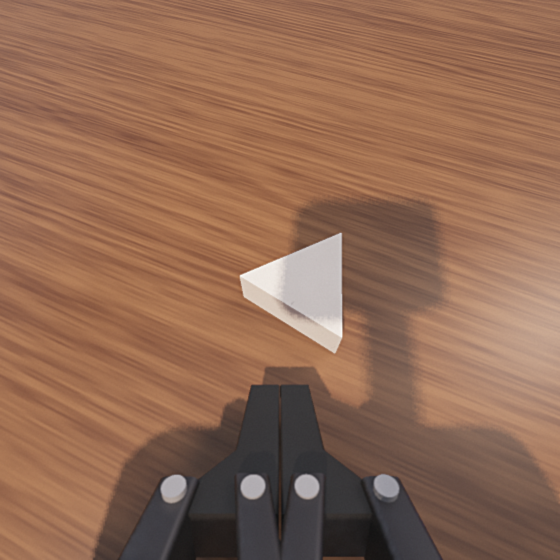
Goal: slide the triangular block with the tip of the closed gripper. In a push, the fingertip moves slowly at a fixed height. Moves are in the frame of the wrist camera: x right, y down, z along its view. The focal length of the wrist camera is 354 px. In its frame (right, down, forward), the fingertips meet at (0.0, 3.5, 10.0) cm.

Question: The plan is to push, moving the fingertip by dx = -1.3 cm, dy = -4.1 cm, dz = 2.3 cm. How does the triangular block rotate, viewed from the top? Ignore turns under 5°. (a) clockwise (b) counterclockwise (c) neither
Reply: a
